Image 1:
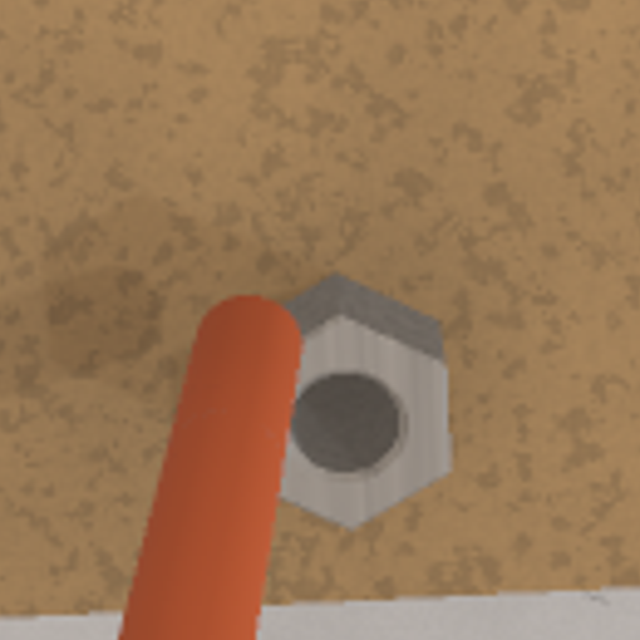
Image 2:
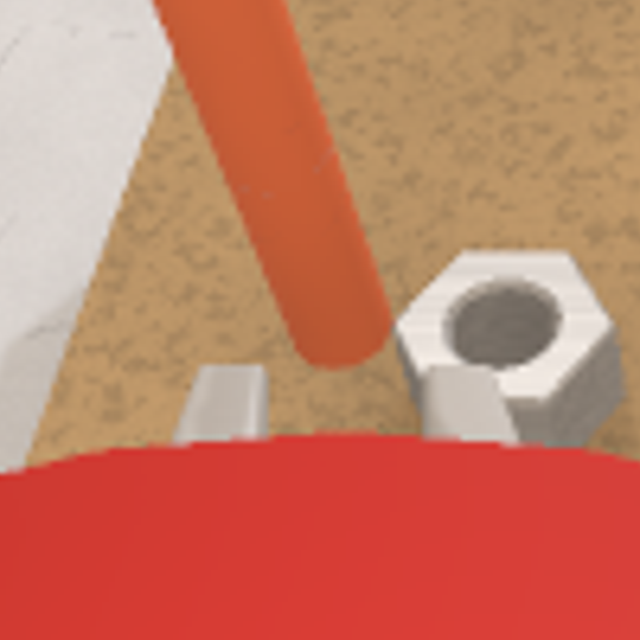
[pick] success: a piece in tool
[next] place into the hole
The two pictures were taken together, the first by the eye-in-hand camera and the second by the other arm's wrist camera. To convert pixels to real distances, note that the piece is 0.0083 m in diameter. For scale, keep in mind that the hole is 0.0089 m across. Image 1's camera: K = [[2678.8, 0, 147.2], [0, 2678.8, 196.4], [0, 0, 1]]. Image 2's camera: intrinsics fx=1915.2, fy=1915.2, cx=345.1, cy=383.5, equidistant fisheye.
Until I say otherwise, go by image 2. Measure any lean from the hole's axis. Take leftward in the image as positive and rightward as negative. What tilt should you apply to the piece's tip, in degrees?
2°
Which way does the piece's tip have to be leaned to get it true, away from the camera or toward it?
Toward
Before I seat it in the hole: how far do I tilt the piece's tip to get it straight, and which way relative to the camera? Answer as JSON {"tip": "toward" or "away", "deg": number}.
{"tip": "toward", "deg": 4}
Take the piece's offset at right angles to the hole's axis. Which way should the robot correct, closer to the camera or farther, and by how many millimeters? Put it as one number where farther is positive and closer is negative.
+2.9 mm
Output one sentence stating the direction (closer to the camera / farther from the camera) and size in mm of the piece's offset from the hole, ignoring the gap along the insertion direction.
The piece is 2.9 mm closer to the camera.
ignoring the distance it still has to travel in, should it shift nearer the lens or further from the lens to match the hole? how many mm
further from the lens, 2.9 mm
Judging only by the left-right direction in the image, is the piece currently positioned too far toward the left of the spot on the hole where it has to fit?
Yes
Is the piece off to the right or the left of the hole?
It's off to the left.
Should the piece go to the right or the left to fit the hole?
It should go to the right.
